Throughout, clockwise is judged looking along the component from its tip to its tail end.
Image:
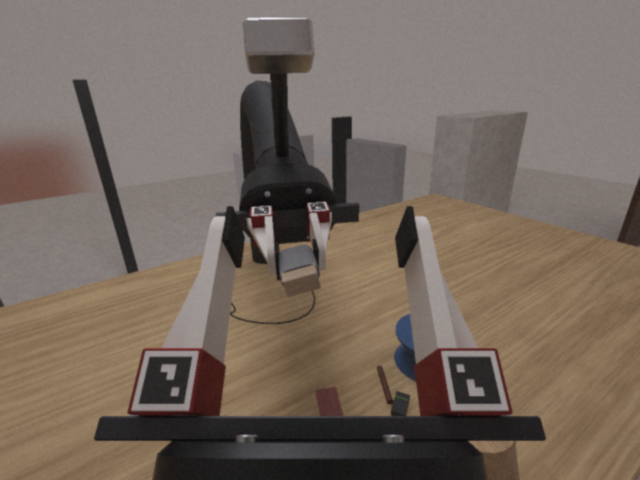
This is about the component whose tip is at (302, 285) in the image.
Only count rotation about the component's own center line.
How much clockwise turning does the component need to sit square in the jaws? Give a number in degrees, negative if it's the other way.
11.4
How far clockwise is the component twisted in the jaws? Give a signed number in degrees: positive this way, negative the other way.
-11.4
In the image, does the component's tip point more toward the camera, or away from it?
Toward
